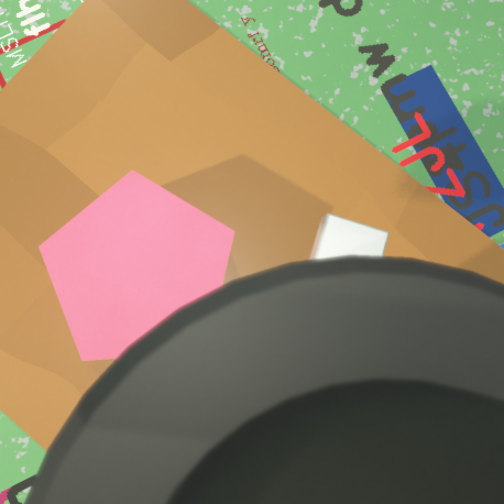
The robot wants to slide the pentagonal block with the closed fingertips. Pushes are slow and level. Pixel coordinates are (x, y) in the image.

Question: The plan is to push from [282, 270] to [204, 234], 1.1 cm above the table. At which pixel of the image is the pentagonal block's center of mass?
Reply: [144, 274]

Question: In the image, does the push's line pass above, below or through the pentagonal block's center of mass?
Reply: Above it

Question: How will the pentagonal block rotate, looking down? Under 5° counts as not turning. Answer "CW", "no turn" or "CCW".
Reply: CCW
